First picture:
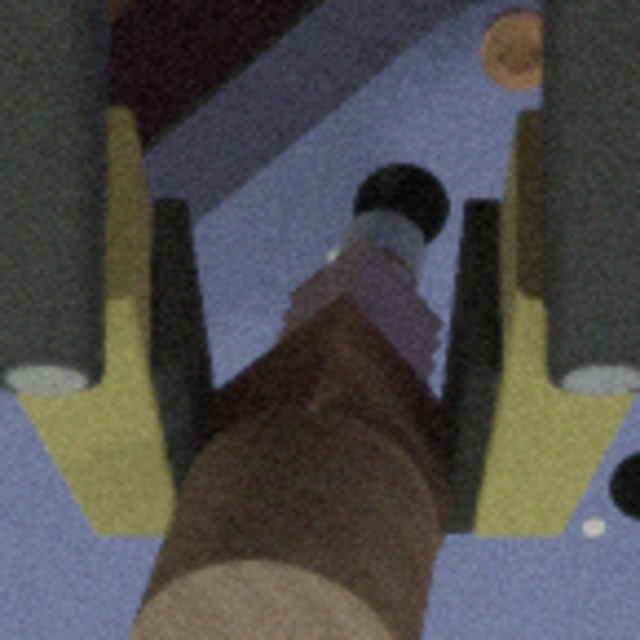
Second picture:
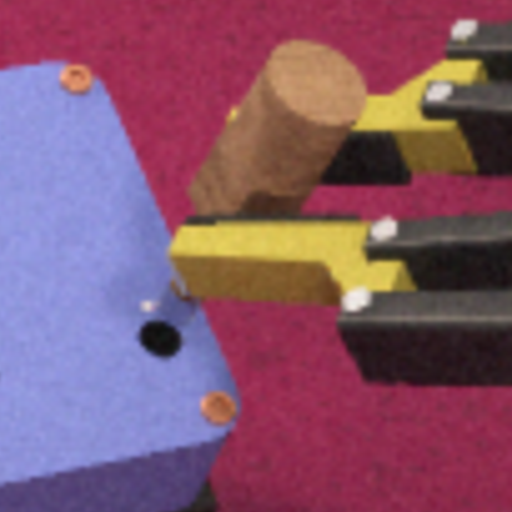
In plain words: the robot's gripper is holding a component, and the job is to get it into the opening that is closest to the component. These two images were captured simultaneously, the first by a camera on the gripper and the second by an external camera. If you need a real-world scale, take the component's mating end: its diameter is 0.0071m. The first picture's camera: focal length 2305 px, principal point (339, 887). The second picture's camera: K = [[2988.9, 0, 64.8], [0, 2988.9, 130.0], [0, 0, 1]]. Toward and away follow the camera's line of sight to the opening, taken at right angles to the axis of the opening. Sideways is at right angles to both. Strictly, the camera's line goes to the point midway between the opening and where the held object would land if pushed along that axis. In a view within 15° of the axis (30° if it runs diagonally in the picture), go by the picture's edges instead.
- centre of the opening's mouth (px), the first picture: (401, 208)
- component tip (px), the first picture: (383, 249)
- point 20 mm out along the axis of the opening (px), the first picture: (397, 329)
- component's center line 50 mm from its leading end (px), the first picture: (299, 559)
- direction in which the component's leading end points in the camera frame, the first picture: [0.12, -0.62, 0.77]
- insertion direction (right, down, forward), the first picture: [0.03, -0.69, 0.72]
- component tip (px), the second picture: (173, 311)
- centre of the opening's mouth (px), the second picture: (160, 338)
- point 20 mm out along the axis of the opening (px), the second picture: (189, 277)
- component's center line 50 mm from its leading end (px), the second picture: (281, 139)
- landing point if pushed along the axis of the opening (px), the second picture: (163, 333)
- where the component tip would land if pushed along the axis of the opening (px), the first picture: (385, 207)
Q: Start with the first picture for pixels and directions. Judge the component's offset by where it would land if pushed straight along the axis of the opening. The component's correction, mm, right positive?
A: 1.4 mm
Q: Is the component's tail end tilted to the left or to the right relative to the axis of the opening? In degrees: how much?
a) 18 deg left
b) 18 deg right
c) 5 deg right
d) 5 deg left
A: d
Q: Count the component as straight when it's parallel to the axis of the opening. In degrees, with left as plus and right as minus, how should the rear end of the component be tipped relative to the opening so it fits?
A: -5°
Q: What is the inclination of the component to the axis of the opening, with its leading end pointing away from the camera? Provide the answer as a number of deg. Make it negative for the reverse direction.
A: 5
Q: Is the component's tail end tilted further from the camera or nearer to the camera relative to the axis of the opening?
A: nearer
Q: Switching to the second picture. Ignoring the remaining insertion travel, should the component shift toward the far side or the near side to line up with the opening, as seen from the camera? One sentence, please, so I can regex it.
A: It should shift toward the near side.
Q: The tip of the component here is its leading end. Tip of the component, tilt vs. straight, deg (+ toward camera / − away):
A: 5°
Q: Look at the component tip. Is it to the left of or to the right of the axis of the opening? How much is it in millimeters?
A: 0.0 mm
